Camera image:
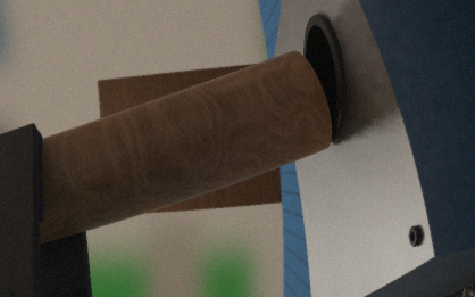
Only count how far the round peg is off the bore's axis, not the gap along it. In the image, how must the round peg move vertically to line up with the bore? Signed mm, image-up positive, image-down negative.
+6.0 mm

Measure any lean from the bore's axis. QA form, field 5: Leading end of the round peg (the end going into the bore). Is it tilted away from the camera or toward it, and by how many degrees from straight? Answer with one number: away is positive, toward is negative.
4°

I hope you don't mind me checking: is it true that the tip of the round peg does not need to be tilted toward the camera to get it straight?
No

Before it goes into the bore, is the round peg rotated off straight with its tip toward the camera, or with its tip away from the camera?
It's rotated with its tip away from the camera.

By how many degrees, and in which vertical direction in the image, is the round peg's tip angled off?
14° up
